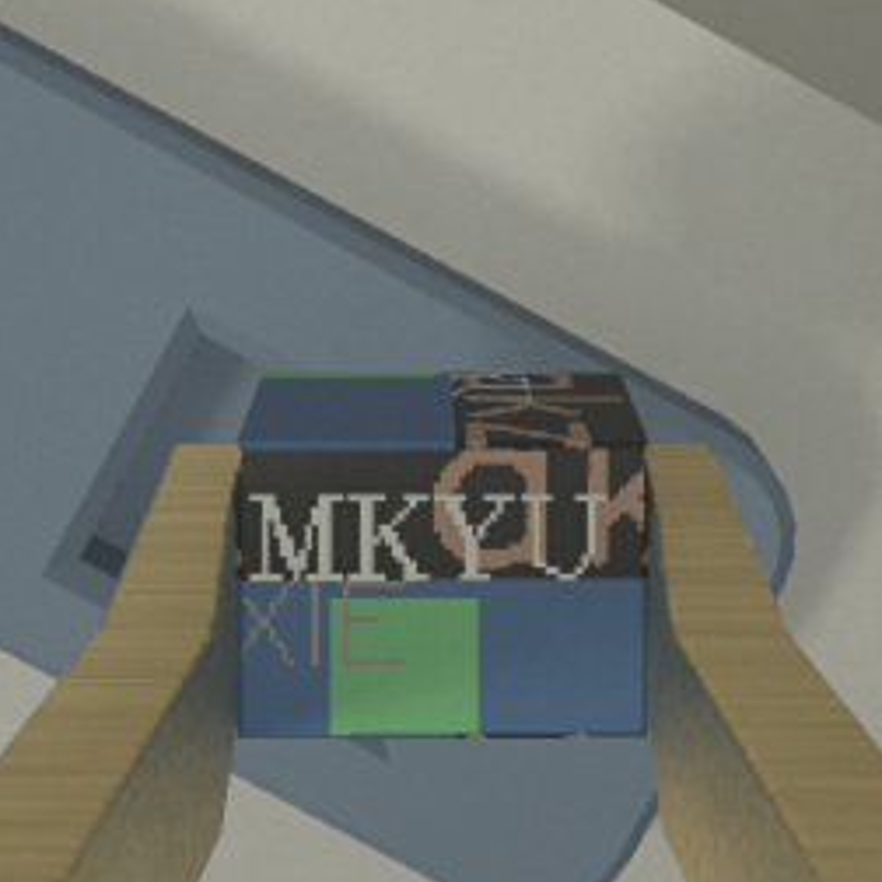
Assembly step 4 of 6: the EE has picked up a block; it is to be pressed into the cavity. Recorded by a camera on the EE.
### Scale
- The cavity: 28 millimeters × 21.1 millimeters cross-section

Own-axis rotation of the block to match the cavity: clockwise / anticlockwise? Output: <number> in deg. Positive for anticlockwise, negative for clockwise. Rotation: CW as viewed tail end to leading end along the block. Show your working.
Across its leading end, its midline runs from (264, 499) to (618, 499)
Matched to the cavity, that would run from (285, 415) to (596, 583)
So it's rolled about 29° anticlockwise
Answer: -29

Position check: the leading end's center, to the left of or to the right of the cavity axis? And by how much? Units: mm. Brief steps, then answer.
Leading end at (441, 499), cavity at (290, 535)
Gap along the axis ≈ 16.8 mm
Pushed straight in, it lands at (440, 445)
Its miss has a component of 150.5 px to the right
Scale that way ≈ 12.45 px/mm
Offset = 150.5 / 12.45 = 12.1 mm
Answer: 12.1 mm right

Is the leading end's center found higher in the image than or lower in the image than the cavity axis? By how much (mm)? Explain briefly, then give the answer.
Leading end at (441, 499), cavity at (290, 535)
Gap along the axis ≈ 16.8 mm
Pushed straight in, it lands at (440, 445)
Its miss has a component of 89.0 px toward the top of the picture
Scale that way ≈ 12.3 px/mm
Offset = 89.0 / 12.3 = 7.2 mm
Answer: 7.2 mm higher

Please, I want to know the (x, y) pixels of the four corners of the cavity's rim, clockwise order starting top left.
(199, 338), (505, 504), (380, 729), (74, 566)

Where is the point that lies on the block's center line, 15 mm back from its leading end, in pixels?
(442, 557)

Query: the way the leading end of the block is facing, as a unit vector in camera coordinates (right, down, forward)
[0.00, -0.05, 1.00]

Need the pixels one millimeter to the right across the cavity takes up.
12.4

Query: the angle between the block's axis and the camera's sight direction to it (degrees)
14
